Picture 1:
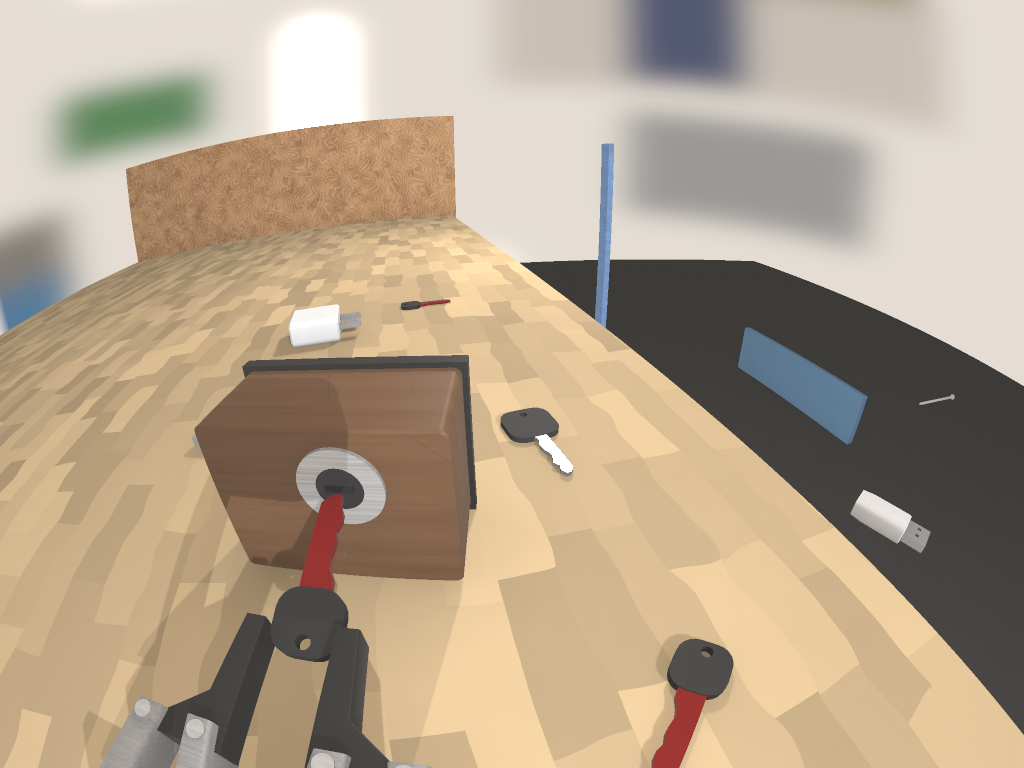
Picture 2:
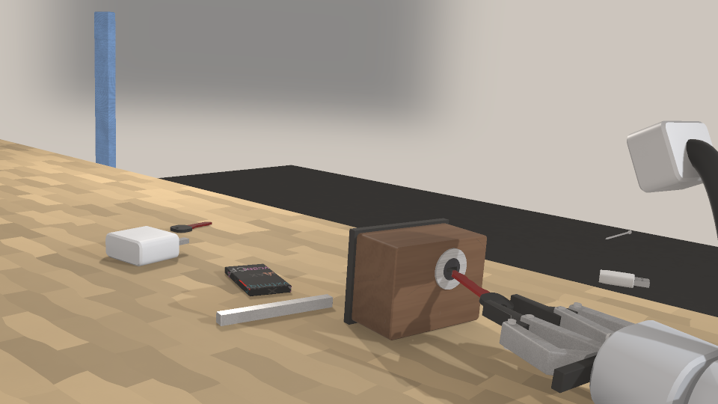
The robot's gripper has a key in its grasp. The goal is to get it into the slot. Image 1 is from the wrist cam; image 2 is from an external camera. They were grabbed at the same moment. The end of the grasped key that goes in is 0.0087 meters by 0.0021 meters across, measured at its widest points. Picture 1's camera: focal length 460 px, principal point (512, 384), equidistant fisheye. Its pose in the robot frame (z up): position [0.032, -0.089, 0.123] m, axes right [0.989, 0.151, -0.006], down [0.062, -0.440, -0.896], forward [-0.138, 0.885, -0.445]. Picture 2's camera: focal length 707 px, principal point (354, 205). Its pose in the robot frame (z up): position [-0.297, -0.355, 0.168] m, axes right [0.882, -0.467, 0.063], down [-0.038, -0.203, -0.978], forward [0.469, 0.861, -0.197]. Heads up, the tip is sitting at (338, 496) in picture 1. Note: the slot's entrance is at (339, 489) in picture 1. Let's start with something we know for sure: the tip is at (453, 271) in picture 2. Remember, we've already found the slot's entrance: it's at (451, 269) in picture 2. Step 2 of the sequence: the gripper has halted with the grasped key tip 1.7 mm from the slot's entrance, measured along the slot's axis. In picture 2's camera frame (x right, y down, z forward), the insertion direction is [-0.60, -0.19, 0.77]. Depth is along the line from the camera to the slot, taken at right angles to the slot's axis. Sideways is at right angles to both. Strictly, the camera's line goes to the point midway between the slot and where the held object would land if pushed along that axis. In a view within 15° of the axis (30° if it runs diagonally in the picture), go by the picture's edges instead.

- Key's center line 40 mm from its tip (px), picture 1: (308, 629)
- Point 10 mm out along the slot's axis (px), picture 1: (329, 512)
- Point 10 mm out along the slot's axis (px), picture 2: (463, 273)
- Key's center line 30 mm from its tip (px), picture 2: (486, 295)
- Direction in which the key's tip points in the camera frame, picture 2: [-0.57, -0.43, 0.70]
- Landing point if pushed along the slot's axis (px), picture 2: (451, 271)
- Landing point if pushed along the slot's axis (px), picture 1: (340, 492)
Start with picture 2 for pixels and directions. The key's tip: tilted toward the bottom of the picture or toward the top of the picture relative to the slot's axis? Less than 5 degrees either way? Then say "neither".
Up
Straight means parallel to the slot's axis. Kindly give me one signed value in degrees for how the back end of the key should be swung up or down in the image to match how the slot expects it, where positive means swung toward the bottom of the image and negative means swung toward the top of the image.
-13°
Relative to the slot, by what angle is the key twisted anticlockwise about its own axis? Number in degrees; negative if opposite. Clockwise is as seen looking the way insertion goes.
0
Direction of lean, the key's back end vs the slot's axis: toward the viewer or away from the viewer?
Away
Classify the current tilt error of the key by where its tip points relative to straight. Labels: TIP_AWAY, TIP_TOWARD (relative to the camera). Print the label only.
TIP_TOWARD
